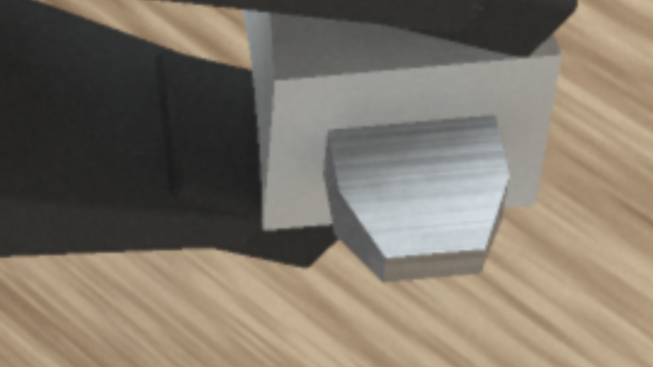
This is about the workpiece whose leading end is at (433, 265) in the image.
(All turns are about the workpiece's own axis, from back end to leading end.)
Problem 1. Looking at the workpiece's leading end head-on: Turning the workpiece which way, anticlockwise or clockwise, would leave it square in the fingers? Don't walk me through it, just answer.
Clockwise
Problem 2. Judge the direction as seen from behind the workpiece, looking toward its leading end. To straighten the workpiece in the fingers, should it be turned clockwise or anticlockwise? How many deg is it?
Anticlockwise, 27°
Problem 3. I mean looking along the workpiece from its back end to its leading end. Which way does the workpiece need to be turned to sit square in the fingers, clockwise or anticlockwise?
Anticlockwise
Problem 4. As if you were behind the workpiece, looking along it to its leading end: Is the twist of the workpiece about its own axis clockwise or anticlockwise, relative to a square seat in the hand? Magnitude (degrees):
Clockwise, 27°
